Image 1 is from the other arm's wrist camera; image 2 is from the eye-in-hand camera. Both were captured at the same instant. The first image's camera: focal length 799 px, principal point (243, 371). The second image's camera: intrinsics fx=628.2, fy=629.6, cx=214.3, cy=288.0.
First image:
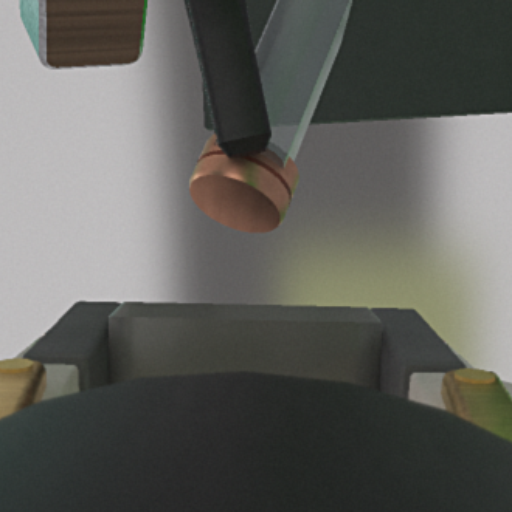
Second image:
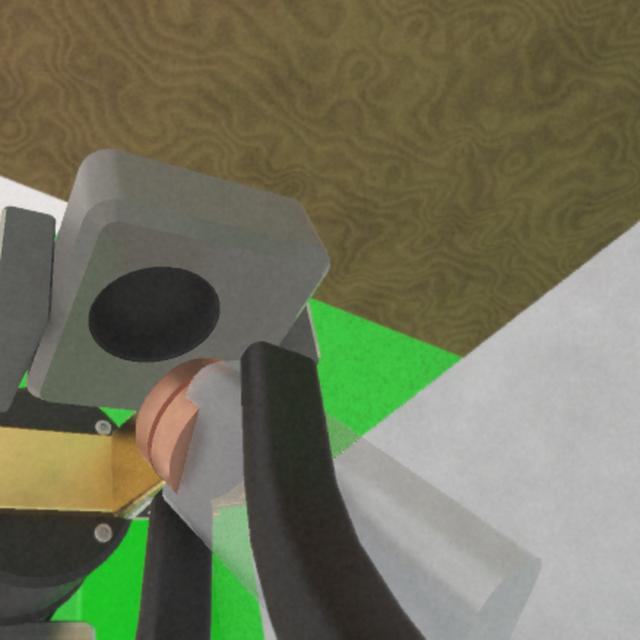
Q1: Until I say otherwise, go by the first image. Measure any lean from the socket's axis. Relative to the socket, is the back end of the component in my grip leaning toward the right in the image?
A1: Yes

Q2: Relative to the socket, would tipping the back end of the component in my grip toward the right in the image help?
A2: No

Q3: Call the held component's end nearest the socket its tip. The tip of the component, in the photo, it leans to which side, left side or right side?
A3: left

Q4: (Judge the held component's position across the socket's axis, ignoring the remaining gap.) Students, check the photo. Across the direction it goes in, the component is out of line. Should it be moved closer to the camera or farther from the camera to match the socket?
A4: Farther

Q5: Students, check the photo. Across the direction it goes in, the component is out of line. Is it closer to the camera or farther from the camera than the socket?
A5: Closer

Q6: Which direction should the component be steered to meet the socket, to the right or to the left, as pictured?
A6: It should be steered to the left.

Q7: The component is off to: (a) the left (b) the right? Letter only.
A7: b

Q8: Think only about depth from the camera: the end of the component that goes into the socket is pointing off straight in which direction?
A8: Toward the camera

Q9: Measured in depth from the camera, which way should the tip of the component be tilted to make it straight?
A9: Away from the camera
